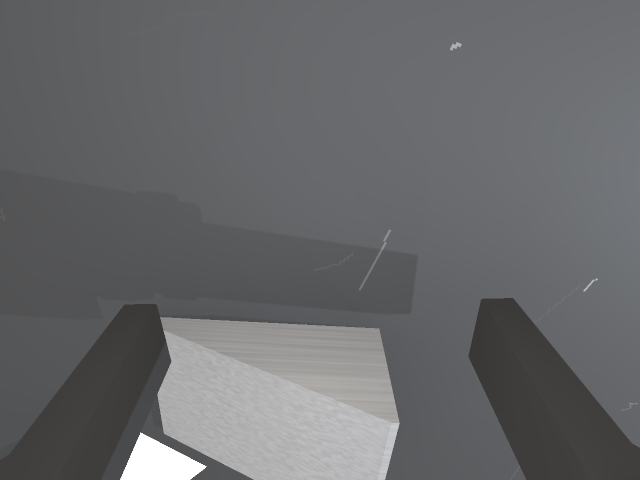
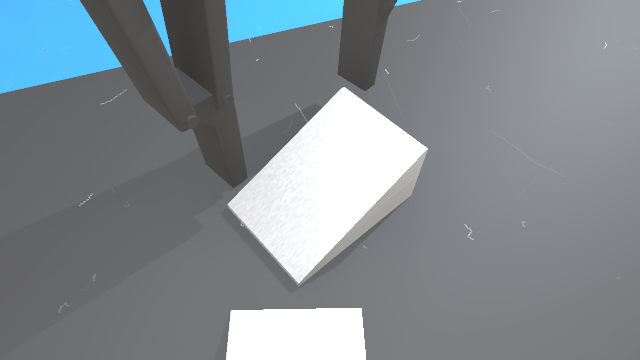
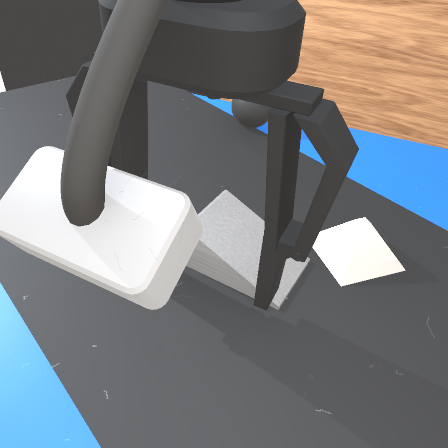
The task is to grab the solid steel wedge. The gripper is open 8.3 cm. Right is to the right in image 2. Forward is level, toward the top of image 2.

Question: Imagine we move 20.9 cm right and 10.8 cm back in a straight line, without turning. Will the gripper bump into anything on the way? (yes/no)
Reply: yes
